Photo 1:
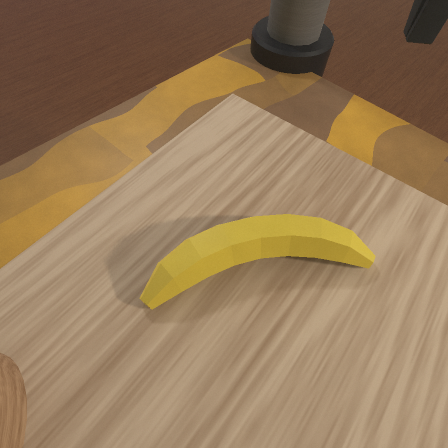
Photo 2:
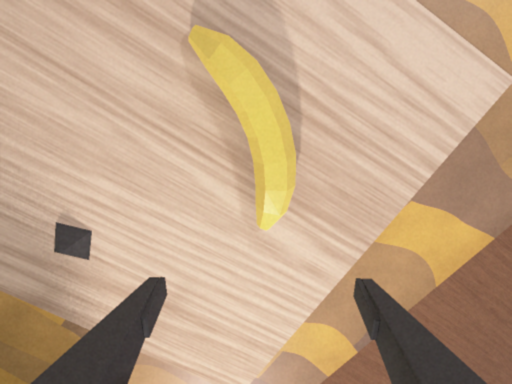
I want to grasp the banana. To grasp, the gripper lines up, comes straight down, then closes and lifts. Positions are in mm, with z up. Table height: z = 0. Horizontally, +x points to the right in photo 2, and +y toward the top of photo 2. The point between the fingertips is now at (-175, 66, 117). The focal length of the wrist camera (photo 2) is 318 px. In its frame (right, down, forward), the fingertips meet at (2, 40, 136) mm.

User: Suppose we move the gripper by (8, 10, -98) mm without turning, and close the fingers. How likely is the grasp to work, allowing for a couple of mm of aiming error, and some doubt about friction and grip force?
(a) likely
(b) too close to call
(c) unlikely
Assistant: b

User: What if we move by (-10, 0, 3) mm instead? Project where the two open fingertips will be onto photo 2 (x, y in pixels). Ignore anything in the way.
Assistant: (140, 290) and (332, 291)

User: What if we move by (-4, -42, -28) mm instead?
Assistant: (180, 314) and (323, 315)

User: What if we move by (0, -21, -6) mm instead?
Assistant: (174, 314) and (345, 315)

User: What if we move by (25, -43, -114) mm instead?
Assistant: (241, 240) and (340, 241)
